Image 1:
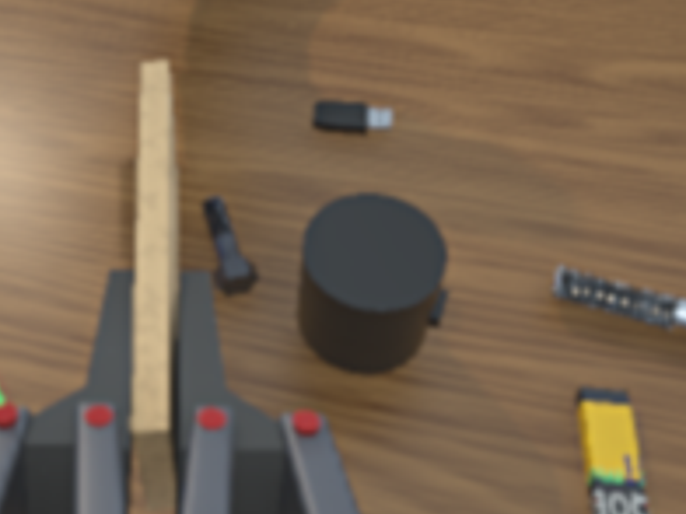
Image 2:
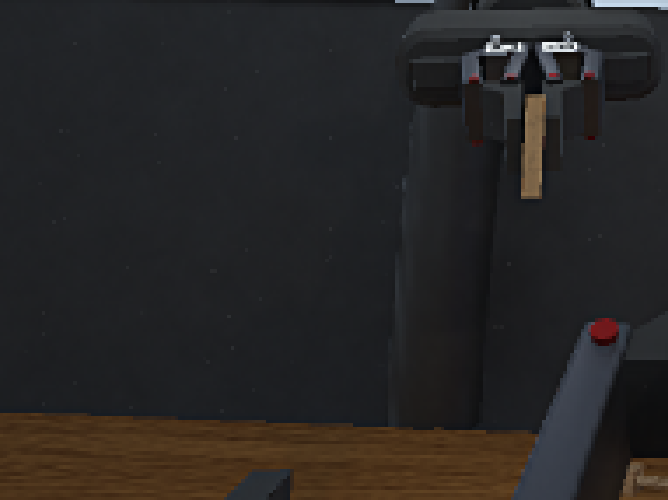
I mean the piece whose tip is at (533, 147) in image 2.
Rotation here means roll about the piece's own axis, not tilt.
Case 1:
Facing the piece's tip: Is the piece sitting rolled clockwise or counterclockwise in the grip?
Clockwise
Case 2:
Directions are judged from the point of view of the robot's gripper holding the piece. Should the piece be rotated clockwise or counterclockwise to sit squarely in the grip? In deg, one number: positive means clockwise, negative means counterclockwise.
5
